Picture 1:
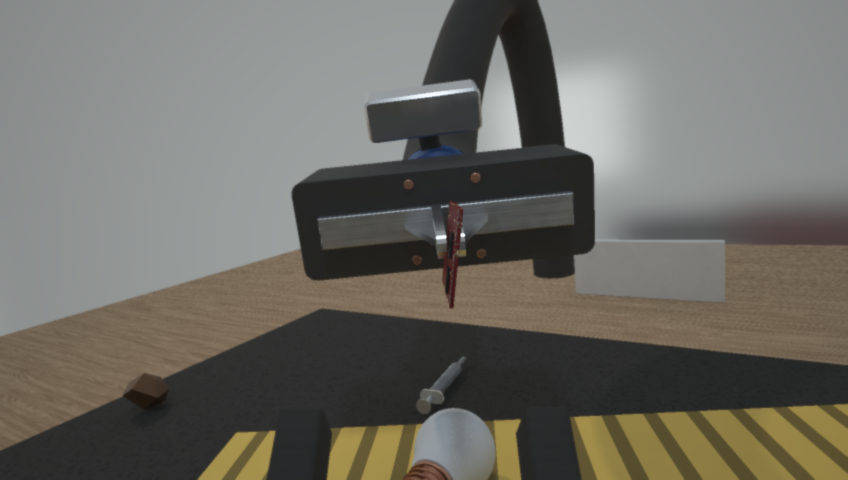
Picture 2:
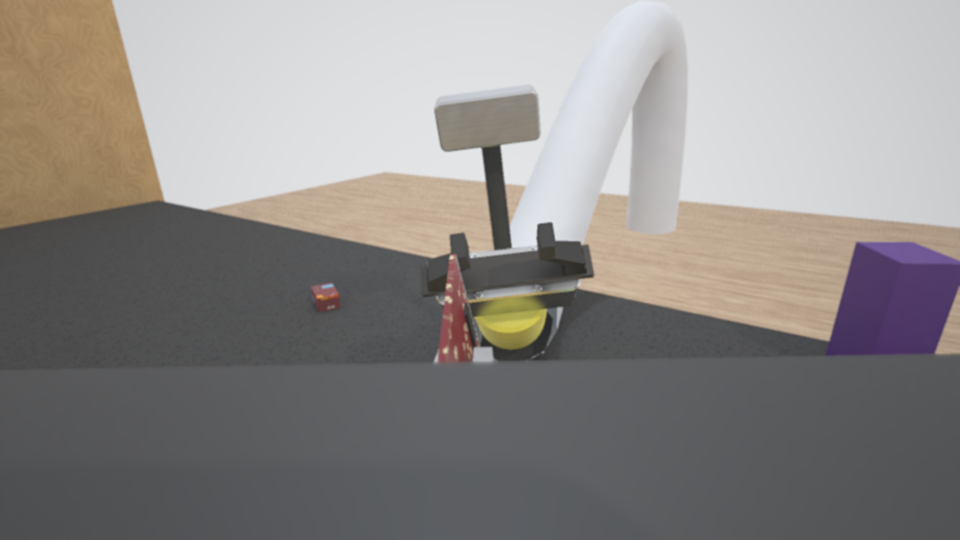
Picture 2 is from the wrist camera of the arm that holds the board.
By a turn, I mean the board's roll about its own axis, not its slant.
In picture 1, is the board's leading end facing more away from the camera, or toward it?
toward
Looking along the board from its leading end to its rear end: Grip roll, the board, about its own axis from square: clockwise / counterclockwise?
clockwise
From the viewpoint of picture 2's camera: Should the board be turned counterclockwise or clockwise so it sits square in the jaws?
clockwise
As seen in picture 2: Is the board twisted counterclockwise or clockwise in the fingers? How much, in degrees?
11° counterclockwise
